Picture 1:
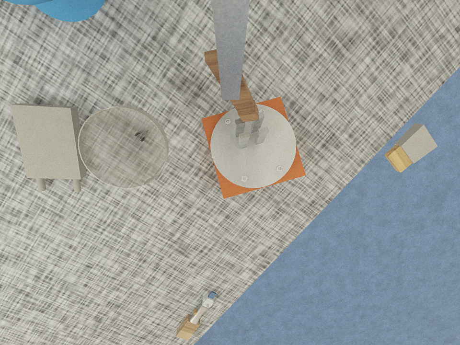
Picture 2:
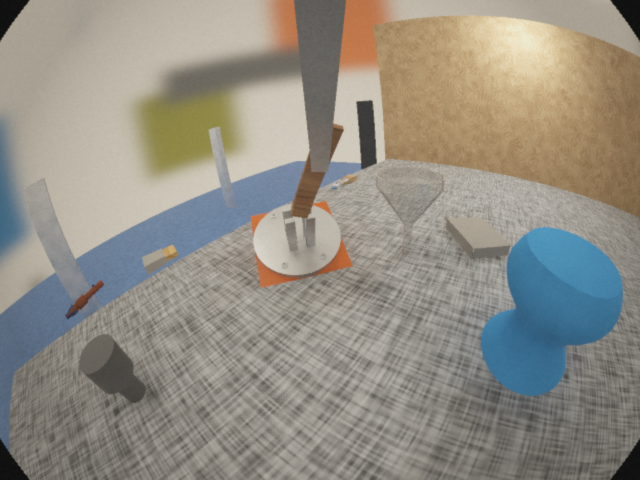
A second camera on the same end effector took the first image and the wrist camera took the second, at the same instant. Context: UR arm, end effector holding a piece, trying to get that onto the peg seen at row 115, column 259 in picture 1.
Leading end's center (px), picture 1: [250, 115]
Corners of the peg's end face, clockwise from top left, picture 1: [253, 114], [263, 111], [264, 116], [255, 119]
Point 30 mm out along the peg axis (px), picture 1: [263, 99]
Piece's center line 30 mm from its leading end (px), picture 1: [241, 98]
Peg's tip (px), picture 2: [289, 220]
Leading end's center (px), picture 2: [299, 212]
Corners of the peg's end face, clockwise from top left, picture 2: [284, 219], [294, 217], [295, 221], [285, 223]
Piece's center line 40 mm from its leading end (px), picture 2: [313, 173]
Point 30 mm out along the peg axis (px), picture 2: [286, 191]
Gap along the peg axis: 6.3 mm
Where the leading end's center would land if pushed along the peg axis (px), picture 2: [299, 218]
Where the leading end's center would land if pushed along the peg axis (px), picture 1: [250, 118]
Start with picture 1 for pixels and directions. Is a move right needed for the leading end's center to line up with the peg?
Yes
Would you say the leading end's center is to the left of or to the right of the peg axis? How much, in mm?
Left, 6.6 mm
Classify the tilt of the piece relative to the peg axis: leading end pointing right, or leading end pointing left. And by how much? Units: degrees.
Right, 15°
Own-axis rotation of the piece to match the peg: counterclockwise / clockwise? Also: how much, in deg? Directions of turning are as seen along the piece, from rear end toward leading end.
Counterclockwise, 14°
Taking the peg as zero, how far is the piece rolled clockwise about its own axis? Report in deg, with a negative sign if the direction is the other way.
14
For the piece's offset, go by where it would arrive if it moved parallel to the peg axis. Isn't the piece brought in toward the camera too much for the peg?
Yes
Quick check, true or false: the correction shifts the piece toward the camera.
False
